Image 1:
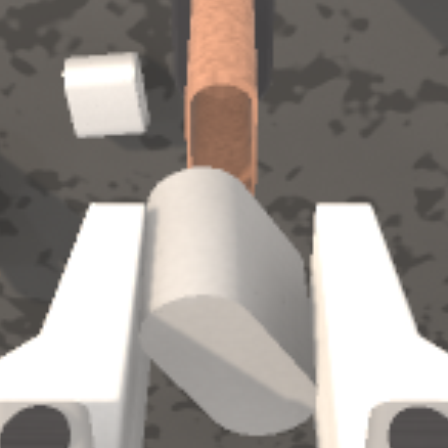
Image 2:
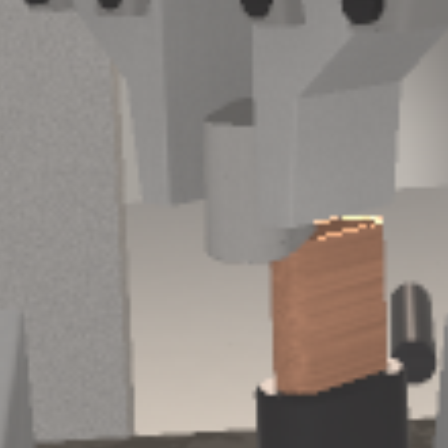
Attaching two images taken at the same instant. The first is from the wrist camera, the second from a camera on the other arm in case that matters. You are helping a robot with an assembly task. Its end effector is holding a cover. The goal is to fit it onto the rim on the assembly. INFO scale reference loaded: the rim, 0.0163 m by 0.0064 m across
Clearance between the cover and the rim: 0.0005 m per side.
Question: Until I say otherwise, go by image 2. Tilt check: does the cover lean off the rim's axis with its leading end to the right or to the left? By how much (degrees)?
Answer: 1° left

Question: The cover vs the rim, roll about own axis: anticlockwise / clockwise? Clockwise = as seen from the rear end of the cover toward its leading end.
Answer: anticlockwise

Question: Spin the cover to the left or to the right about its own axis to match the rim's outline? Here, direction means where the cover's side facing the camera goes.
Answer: left

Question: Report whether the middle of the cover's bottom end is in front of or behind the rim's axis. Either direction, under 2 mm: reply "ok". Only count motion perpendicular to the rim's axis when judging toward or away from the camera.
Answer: in front

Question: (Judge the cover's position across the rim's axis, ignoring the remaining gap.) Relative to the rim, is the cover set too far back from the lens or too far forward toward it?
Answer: Too far forward toward the lens, 8.0 mm.

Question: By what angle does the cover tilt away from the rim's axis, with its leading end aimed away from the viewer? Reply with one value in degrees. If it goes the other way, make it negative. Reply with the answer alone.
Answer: +1

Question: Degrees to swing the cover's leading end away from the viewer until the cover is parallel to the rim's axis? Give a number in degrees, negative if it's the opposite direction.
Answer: -1

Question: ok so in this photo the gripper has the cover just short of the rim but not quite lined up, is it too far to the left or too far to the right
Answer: too far to the left

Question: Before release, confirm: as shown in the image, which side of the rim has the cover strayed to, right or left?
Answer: Left

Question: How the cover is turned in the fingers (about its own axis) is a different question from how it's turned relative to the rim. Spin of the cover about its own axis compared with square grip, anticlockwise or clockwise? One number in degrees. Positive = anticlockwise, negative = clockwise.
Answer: +32
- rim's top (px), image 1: [221, 147]
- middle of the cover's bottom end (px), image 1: [227, 236]
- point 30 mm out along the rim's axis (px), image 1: [217, 446]
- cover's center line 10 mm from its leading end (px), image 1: [230, 318]
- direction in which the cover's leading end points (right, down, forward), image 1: [-0.03, -0.54, 0.84]
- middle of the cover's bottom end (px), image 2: [262, 242]
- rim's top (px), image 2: [326, 228]
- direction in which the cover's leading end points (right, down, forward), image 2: [0.02, 1.00, 0.10]
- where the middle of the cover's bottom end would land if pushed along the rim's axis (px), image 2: [262, 245]
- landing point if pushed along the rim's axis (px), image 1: [227, 234]
